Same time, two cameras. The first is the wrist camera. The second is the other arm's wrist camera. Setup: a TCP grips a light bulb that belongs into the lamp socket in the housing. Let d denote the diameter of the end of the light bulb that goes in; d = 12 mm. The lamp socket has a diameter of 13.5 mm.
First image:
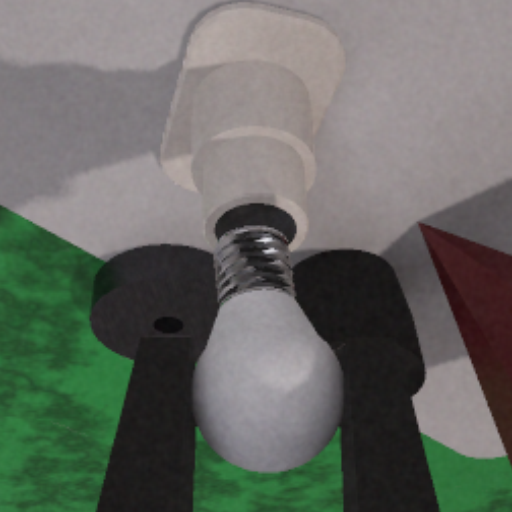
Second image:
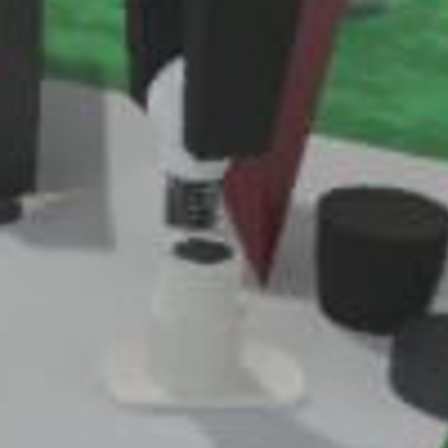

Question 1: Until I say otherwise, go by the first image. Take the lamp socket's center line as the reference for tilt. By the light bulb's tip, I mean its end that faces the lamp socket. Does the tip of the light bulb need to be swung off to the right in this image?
Yes.
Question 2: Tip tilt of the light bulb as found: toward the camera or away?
As found, the tip is tilted 3° toward the camera.
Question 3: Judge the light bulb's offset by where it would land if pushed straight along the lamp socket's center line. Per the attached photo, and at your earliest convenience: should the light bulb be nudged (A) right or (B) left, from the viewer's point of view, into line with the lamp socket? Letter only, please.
A
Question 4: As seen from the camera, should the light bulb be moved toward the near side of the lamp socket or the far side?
far
